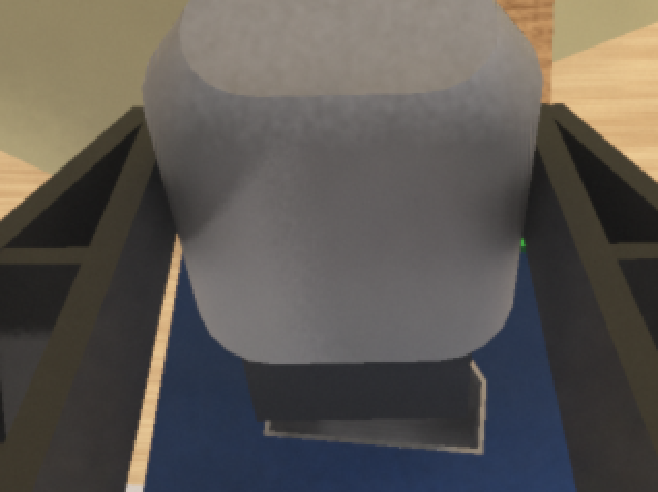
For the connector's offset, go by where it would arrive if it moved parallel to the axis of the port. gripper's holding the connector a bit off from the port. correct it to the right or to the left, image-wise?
to the right

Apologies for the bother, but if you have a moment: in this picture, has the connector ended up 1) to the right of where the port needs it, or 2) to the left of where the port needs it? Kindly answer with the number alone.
2

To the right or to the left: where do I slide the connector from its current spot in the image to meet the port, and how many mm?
To the right, 1.5 mm

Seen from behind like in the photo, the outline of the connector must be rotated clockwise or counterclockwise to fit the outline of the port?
clockwise

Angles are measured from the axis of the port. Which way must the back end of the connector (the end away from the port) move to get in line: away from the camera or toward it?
Toward it

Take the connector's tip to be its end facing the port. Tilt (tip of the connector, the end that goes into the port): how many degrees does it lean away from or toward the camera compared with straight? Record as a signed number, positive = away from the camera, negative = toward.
-2.5°
